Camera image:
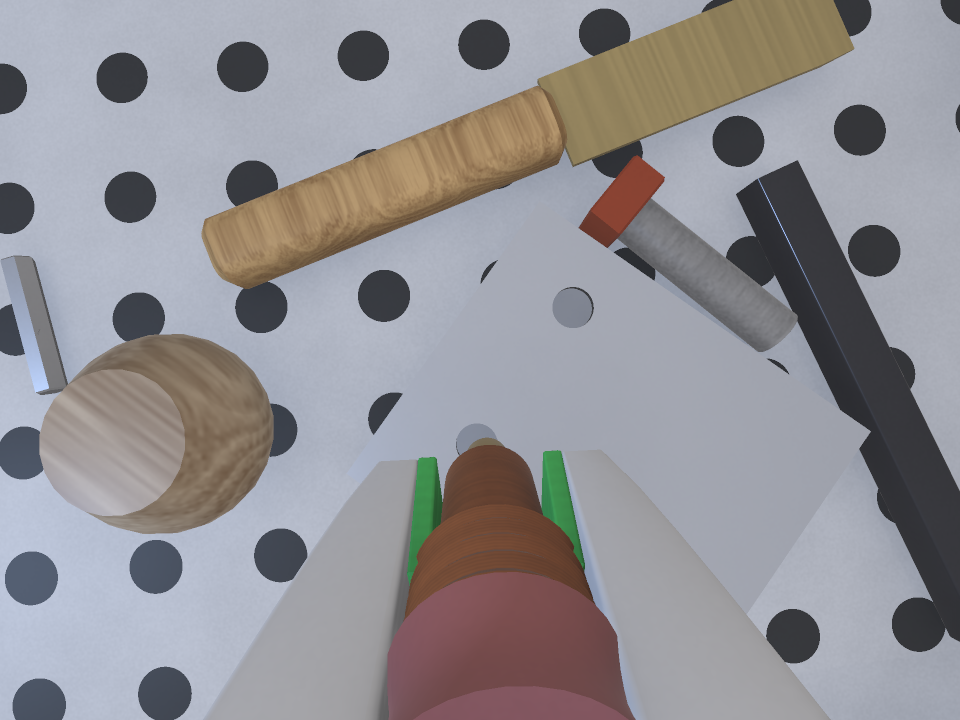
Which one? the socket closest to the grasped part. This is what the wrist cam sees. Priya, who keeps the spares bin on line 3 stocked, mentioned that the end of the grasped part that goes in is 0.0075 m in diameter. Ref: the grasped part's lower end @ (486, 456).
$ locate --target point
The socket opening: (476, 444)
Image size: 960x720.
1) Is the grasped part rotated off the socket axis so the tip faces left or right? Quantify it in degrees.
Left, 1.3 degrees

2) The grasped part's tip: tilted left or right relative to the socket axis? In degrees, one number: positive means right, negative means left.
-1.3

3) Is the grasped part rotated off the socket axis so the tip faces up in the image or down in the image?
Up

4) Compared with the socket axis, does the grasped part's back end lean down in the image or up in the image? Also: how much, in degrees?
Down, 14.3 degrees

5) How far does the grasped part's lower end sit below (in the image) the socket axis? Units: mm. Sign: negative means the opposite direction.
+1

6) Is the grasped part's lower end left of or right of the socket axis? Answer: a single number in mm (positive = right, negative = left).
+2

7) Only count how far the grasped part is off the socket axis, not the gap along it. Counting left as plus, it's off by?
-2 mm
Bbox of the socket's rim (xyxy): [456, 423, 497, 465]
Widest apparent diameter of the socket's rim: 42 px
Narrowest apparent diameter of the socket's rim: 41 px
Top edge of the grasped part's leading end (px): (486, 436)
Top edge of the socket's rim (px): (476, 423)
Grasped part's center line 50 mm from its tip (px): (506, 689)
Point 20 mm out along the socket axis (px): (475, 460)
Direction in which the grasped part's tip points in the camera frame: [-0.02, -0.21, 0.98]
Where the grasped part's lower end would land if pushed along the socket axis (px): (486, 447)
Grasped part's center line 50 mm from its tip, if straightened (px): (493, 548)
